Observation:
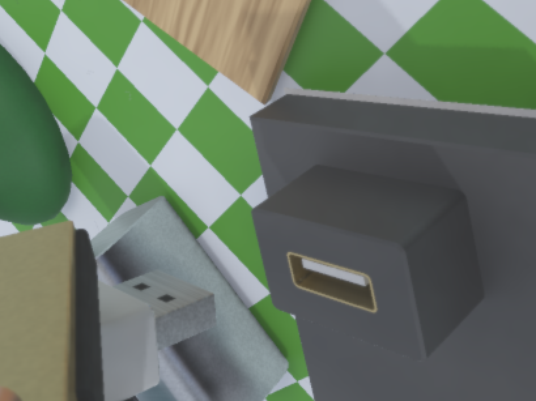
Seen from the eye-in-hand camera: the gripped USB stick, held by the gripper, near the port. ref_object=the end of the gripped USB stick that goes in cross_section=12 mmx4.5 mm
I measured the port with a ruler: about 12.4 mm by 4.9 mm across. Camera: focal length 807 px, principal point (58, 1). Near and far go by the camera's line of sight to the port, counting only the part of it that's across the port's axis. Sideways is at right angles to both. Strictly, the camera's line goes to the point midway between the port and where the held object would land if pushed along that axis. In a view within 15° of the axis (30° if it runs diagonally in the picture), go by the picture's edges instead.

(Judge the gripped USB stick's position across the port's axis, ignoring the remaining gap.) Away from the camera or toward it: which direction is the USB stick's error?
Away from the camera.
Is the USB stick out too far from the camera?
Yes
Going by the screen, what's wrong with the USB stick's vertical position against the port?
It's high
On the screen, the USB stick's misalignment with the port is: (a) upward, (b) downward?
(a) upward
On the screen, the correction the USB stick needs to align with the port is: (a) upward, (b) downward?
(b) downward
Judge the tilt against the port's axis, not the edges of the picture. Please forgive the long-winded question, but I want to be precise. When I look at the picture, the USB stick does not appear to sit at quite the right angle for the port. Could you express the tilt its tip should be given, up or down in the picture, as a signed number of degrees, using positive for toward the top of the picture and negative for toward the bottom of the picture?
+11°
